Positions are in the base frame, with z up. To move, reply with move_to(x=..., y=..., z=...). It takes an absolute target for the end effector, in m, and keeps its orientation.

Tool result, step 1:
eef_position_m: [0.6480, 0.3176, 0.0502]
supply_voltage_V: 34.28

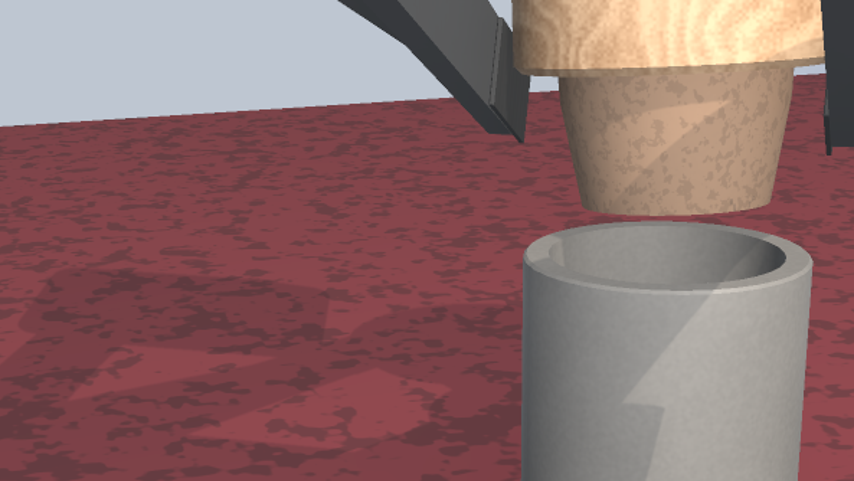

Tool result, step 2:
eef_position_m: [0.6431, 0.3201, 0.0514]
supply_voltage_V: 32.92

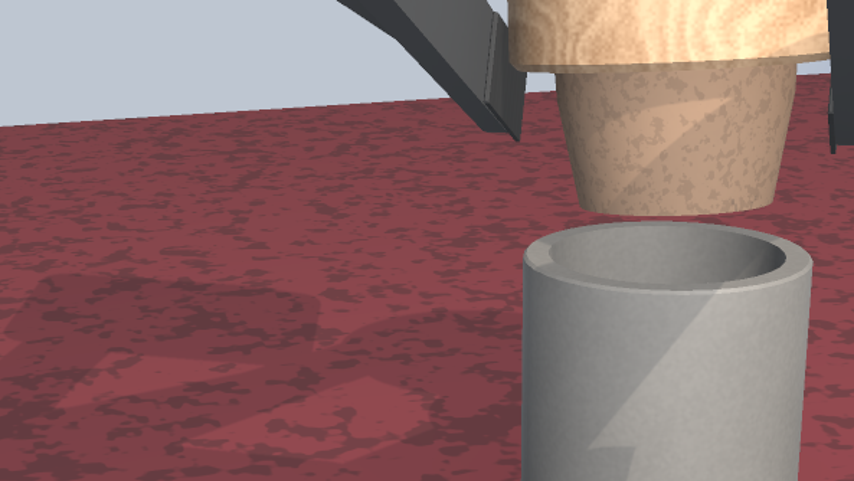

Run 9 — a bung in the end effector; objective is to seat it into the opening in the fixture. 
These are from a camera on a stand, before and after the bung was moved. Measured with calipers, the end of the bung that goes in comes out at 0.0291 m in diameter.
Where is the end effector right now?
[0.6431, 0.3201, 0.0514]

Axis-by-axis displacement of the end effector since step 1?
[-0.0049, 0.0025, 0.0012]

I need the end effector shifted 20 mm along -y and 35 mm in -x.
move_to(x=0.6081, y=0.3001, z=0.0514)
